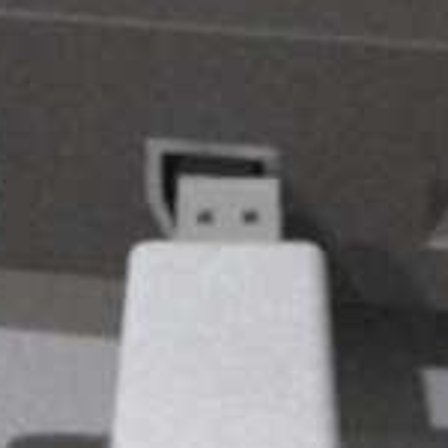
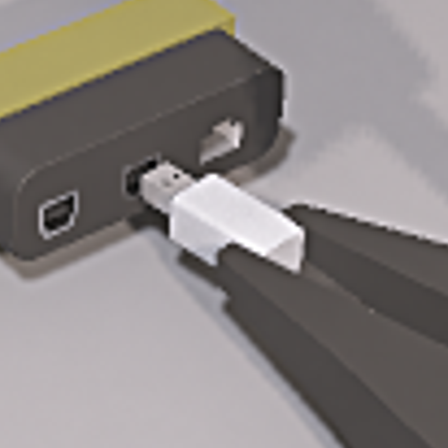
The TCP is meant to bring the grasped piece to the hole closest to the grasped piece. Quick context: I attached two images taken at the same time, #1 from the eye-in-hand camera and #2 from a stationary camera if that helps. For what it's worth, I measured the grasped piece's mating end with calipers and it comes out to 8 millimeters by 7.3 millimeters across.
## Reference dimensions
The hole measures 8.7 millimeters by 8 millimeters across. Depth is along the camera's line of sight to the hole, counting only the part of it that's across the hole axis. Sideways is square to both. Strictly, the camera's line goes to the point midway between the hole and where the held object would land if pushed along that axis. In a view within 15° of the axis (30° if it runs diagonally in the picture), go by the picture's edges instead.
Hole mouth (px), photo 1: (211, 194)
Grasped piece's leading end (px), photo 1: (228, 213)
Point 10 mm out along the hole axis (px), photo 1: (194, 265)
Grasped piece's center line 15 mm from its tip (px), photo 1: (227, 329)
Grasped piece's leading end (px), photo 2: (152, 181)
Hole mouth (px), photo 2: (141, 178)
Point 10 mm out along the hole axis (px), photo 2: (168, 200)
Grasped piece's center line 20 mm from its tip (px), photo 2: (216, 221)
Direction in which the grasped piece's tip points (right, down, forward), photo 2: [-0.66, -0.49, 0.56]
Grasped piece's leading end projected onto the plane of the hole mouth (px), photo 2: (146, 177)
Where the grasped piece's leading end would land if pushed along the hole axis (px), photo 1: (231, 198)

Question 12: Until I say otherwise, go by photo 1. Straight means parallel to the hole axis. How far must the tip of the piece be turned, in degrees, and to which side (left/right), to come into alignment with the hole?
7 degrees, right

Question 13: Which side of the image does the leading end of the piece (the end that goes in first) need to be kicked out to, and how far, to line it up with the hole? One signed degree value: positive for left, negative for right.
-7°

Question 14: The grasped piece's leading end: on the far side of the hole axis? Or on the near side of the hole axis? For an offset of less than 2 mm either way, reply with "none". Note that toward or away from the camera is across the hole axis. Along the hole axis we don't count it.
none

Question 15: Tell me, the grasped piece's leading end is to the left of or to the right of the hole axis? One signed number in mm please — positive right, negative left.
2

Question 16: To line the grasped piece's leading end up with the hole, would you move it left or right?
Left

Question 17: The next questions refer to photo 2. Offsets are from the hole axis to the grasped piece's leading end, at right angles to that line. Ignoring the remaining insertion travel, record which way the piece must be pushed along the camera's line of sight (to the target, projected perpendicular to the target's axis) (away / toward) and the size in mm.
Toward, 1 mm
